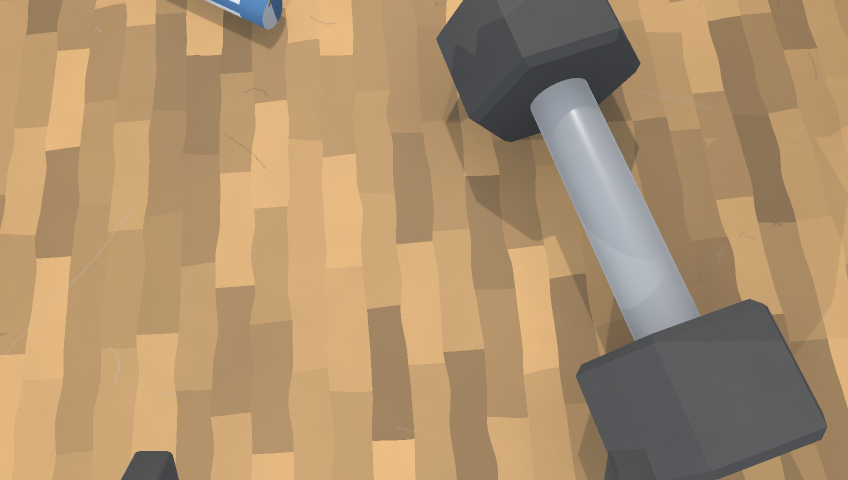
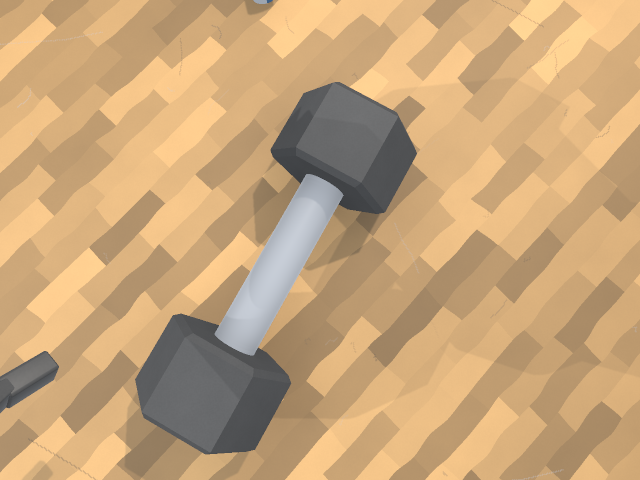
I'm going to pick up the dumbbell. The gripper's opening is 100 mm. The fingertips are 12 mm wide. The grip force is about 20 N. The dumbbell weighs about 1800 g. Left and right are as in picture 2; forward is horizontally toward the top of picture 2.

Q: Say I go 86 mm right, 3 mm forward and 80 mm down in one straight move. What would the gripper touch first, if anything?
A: The dumbbell
